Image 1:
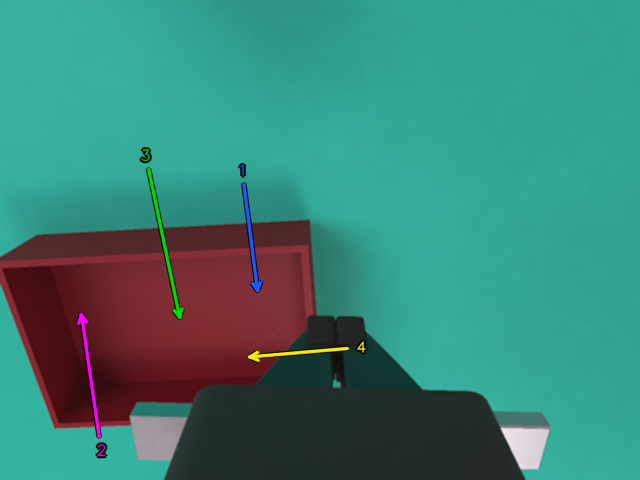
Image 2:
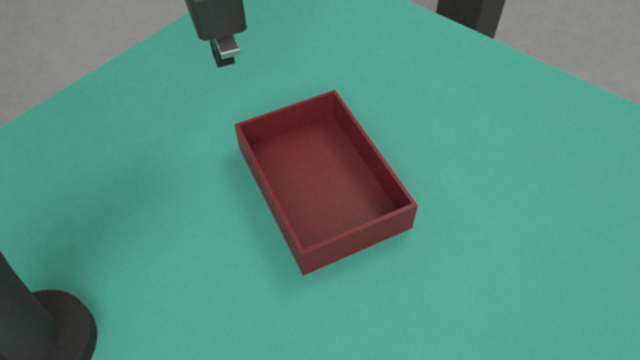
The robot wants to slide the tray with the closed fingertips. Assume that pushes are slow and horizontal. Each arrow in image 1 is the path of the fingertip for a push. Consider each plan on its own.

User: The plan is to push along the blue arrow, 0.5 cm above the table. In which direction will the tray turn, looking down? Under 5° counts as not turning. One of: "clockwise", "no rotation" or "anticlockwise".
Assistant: clockwise

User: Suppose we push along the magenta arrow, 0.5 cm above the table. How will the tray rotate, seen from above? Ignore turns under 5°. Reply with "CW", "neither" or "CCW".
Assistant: CW

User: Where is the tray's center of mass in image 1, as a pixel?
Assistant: (182, 320)
